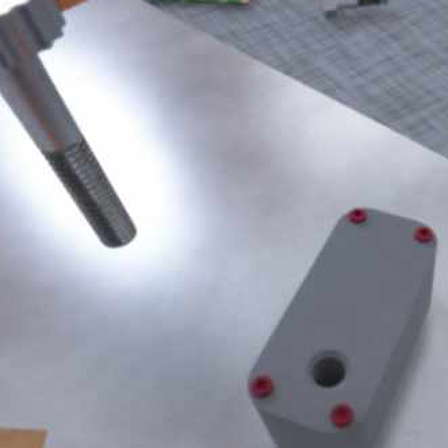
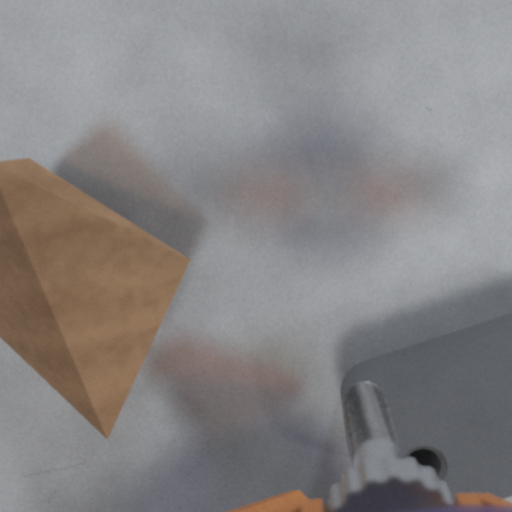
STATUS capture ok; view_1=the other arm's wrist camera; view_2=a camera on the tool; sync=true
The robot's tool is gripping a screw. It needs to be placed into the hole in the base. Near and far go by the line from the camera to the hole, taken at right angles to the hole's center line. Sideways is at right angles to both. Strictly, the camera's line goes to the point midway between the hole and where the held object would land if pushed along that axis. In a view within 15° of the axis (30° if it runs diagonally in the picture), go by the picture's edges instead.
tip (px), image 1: (119, 235)
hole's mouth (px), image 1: (328, 369)
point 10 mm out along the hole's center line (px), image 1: (324, 352)
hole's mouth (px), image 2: (423, 468)
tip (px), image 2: (364, 400)
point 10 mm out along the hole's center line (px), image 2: (429, 488)
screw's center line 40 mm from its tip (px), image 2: (386, 504)
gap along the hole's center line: 45 mm
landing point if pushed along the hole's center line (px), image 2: (351, 327)
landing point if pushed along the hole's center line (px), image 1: (186, 341)

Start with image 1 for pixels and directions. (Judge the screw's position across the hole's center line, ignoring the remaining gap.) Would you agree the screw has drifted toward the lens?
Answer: No

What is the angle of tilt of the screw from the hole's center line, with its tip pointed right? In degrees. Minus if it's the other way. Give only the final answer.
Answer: 0

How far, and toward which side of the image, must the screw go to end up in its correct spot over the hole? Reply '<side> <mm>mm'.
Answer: right 31mm

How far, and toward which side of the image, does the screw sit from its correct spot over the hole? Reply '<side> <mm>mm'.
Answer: left 31mm
